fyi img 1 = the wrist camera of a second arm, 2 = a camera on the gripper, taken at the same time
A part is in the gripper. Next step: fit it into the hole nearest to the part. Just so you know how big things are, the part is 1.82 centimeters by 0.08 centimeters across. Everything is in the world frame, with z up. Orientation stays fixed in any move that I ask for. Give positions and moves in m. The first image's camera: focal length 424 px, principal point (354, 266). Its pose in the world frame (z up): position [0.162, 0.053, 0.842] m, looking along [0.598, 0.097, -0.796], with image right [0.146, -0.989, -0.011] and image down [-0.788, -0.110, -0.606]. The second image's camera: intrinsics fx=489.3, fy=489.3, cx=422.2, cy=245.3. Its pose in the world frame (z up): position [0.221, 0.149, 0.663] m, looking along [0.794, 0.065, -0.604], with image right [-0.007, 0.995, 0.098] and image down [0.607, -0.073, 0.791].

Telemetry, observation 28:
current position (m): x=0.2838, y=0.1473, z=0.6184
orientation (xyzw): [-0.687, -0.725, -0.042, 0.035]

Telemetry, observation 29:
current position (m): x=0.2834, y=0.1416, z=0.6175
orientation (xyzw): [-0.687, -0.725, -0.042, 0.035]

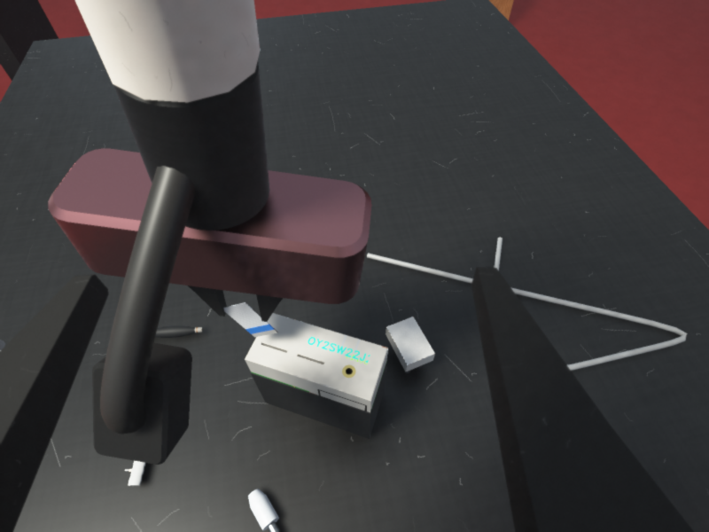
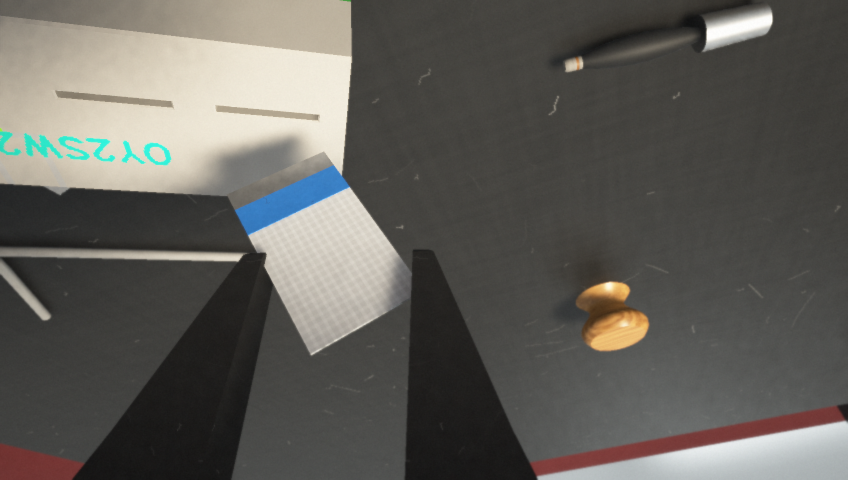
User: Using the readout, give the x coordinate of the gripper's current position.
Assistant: 0.2834
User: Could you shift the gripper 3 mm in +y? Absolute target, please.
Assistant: x=0.2834, y=0.1446, z=0.6175
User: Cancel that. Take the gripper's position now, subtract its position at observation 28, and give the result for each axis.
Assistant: x=-0.0004, y=-0.0057, z=-0.0009
